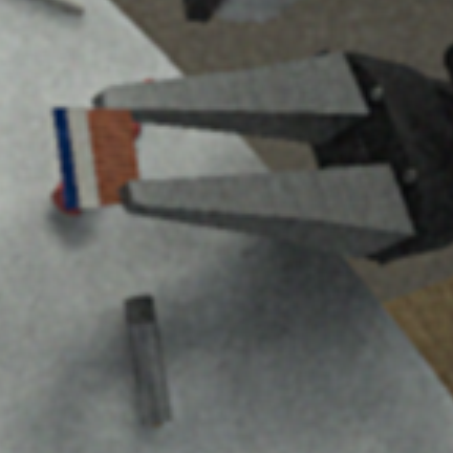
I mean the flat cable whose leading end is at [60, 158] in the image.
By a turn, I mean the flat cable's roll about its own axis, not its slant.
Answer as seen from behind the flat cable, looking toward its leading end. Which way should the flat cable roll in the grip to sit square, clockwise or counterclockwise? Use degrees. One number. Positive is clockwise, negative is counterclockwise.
15
